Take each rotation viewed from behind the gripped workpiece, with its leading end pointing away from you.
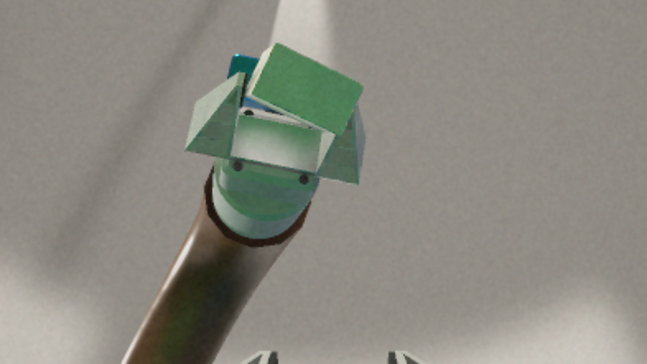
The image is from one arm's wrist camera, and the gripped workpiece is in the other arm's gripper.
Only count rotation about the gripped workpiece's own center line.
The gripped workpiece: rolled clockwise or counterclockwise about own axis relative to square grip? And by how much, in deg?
counterclockwise, 13°
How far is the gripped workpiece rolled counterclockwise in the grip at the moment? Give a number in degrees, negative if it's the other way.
13
